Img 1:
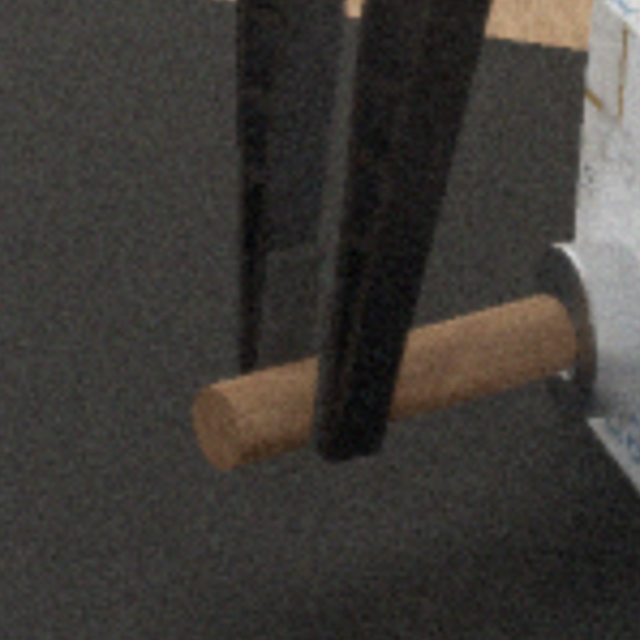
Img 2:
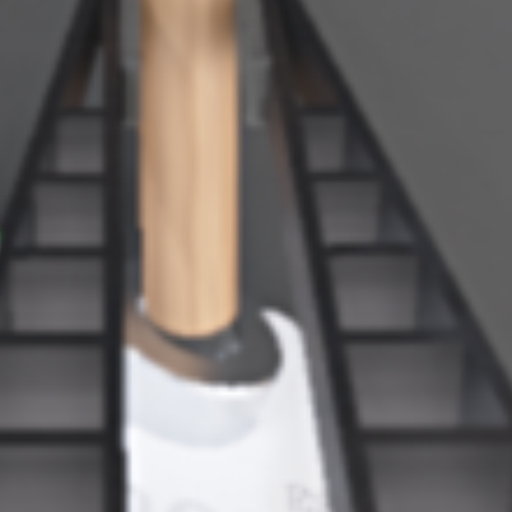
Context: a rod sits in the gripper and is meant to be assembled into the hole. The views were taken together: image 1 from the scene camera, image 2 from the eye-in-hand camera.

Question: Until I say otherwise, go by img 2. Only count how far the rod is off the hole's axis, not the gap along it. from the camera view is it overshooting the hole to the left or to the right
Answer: to the left
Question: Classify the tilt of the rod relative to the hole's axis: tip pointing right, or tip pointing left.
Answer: Right
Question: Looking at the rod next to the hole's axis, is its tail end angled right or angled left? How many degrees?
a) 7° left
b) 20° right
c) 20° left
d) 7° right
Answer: c
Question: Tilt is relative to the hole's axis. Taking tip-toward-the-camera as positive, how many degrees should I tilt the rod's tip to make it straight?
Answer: 7 degrees
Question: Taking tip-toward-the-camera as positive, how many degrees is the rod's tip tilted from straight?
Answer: -7 degrees
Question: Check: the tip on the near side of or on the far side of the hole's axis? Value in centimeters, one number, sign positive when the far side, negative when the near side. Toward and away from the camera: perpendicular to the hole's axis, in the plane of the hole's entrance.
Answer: -0.04
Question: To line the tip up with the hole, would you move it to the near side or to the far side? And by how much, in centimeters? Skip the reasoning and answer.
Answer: 0.04 cm to the far side
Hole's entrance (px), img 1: (563, 331)
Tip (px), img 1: (550, 334)
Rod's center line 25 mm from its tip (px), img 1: (394, 378)
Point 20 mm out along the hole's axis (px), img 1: (411, 342)
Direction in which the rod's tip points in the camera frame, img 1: [0.84, -0.13, 0.53]
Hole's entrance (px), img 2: (191, 321)
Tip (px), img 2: (190, 305)
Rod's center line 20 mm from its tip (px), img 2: (188, 149)
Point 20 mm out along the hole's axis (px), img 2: (256, 174)
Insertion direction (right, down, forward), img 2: [-0.33, 0.88, 0.33]
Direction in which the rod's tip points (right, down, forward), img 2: [0.03, 0.93, 0.36]
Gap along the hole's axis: 0.20 cm
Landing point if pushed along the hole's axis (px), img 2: (184, 319)
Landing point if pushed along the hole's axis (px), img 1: (565, 333)
